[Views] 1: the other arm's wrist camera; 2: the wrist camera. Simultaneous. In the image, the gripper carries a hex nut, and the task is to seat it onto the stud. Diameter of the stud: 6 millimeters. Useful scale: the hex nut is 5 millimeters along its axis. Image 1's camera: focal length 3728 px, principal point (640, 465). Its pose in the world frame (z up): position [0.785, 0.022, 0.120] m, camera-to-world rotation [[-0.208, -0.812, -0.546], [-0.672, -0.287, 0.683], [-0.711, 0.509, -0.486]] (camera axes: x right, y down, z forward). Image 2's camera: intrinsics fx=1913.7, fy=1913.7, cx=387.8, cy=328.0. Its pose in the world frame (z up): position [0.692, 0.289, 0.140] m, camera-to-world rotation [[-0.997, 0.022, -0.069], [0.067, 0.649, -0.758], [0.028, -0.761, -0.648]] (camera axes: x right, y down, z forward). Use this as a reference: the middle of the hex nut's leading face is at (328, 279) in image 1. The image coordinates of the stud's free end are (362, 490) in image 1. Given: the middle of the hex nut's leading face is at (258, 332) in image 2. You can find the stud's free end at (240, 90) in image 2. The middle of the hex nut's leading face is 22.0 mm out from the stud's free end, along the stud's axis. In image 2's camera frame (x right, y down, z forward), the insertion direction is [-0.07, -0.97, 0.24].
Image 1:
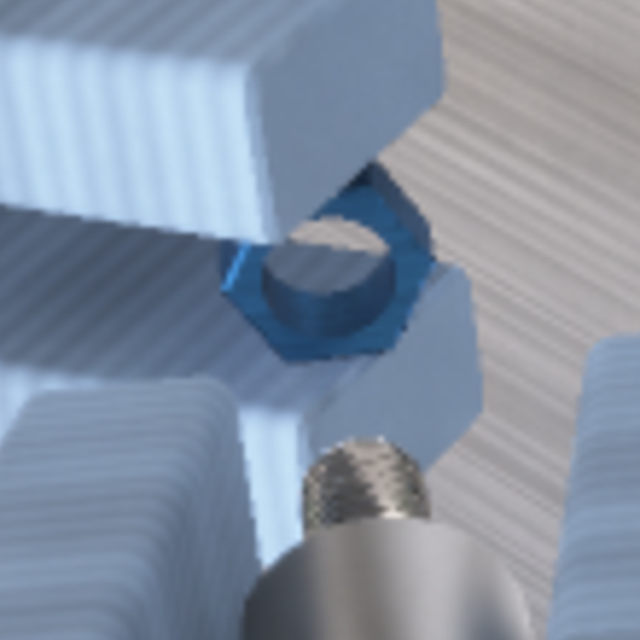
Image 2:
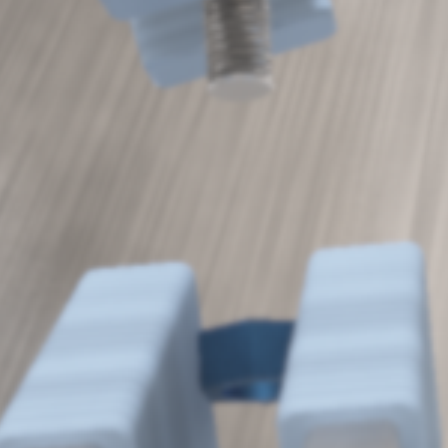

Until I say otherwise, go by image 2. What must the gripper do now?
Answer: It's lined up and straight, so push it straight on.
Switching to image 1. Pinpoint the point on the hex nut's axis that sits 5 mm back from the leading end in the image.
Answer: (323, 235)
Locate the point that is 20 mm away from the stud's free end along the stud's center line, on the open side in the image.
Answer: (335, 292)
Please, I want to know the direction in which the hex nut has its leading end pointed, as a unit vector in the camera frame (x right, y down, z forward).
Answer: [0.13, 0.50, -0.86]
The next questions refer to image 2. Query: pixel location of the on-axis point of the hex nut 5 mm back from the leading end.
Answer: (261, 390)
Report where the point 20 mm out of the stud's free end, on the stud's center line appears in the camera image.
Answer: (254, 310)
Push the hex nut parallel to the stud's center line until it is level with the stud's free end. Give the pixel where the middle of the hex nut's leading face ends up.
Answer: (243, 88)
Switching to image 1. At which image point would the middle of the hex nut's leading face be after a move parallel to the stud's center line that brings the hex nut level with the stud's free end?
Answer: (357, 496)
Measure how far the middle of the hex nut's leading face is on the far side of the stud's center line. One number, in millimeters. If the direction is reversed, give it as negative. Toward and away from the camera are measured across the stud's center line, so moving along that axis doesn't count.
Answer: 0.3
